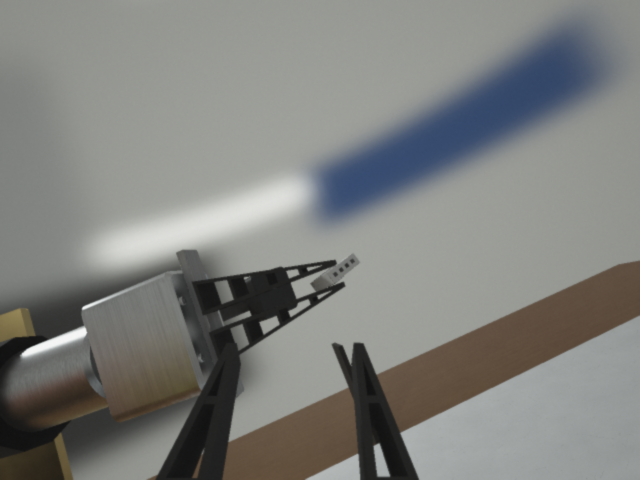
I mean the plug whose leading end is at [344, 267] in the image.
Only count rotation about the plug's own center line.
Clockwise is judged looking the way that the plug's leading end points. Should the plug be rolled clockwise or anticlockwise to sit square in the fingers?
anticlockwise
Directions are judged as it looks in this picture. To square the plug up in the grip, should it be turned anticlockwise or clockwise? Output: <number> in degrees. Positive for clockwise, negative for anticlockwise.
16
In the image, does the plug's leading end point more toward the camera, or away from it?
toward
